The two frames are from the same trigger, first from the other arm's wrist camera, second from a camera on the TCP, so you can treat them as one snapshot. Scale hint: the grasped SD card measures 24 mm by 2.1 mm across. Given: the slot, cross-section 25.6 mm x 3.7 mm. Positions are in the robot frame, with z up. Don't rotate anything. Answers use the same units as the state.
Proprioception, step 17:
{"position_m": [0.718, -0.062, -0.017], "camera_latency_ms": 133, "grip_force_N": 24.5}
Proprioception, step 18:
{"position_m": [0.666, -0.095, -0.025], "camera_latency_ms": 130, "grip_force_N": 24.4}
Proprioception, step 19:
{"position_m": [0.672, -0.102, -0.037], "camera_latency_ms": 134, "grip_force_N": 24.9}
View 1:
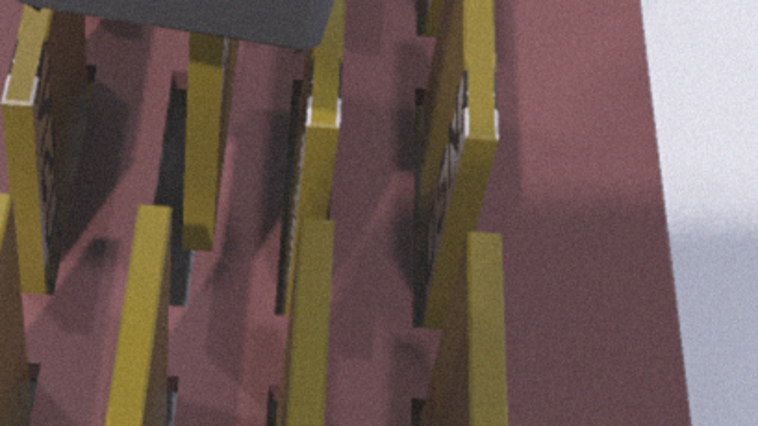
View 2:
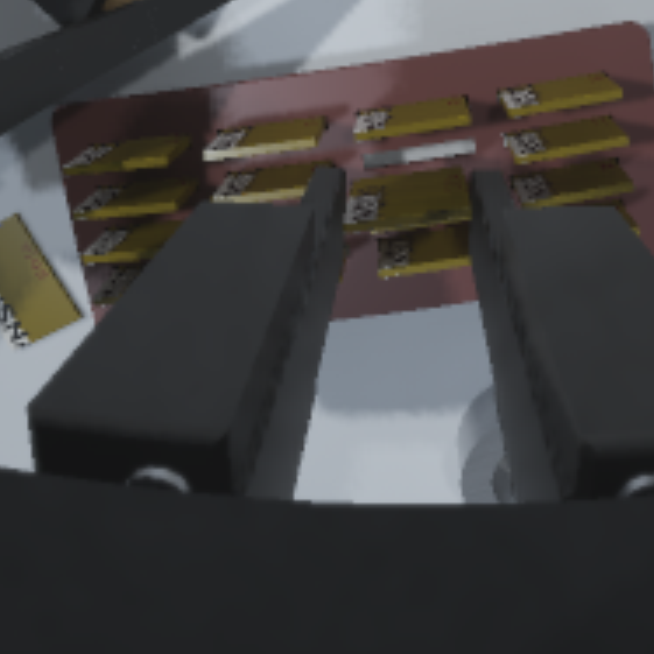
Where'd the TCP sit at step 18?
[0.666, -0.095, -0.025]
